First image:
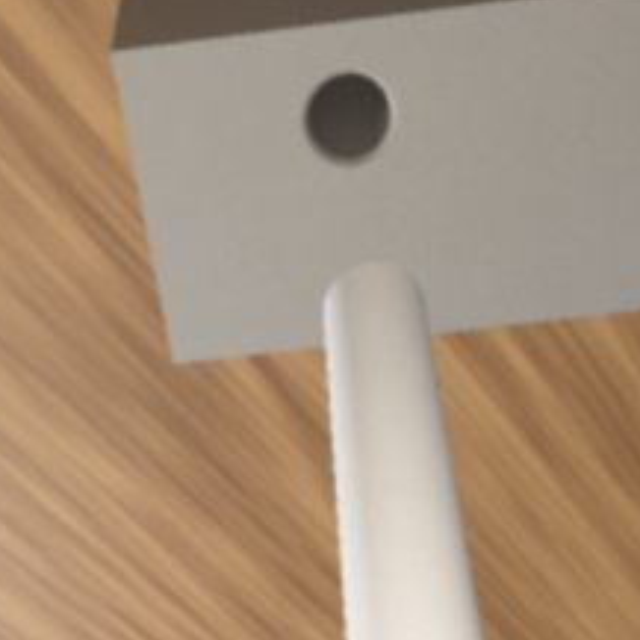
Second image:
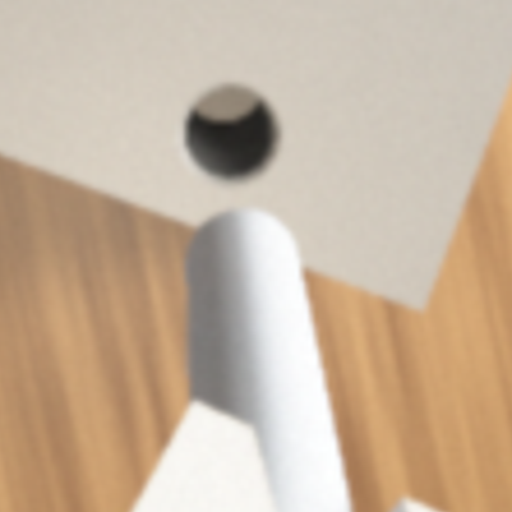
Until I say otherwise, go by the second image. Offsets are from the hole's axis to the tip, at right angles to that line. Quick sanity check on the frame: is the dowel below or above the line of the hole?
Below
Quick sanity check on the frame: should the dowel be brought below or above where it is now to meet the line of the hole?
Above
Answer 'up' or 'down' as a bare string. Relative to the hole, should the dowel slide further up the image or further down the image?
up
